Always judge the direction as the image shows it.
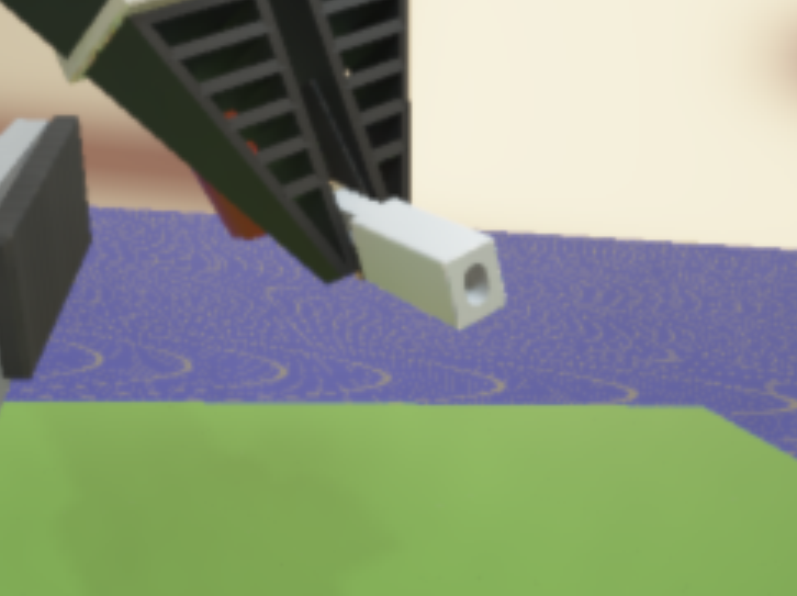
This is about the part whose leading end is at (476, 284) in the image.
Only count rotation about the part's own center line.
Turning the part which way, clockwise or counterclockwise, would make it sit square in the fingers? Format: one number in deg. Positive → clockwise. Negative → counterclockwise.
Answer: 5.2
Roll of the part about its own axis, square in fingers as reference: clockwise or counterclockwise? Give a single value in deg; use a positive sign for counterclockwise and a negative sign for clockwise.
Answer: 5.2
